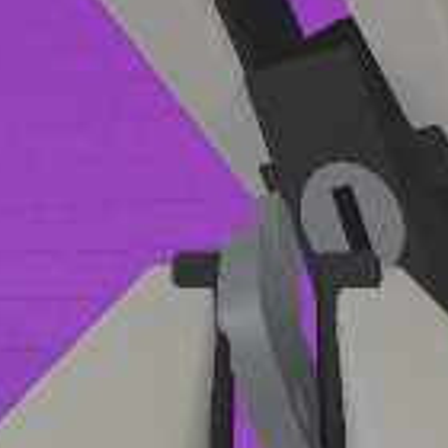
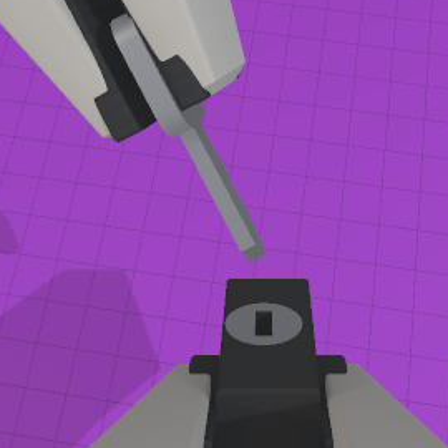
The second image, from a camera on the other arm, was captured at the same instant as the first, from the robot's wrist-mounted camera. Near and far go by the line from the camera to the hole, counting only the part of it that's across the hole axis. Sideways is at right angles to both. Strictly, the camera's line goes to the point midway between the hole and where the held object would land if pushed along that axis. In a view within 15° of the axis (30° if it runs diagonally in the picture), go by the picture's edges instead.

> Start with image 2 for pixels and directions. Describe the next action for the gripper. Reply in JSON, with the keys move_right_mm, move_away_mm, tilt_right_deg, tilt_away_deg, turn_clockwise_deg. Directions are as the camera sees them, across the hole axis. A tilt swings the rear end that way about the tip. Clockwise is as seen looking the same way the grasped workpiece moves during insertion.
{"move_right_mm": 0.9, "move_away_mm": 6.0, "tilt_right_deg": 28, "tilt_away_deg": -10, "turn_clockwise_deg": -1}
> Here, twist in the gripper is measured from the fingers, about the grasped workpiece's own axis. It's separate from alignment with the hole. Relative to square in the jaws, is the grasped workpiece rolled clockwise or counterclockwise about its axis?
counterclockwise
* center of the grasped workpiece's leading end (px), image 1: (278, 218)
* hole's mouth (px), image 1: (351, 220)
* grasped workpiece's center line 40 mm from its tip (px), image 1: (280, 401)
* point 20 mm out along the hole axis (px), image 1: (270, 289)
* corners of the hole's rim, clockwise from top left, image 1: (329, 188), (351, 183), (374, 252), (352, 256)
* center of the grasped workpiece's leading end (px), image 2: (258, 256)
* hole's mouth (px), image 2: (263, 323)
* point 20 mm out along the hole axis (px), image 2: (263, 217)
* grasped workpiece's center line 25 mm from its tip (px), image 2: (189, 125)
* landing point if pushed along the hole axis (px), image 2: (258, 342)
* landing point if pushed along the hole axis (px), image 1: (341, 169)
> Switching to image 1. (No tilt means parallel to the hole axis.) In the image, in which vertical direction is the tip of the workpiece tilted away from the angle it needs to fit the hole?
Up
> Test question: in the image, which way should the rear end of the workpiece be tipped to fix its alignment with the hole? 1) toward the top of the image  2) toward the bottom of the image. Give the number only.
1
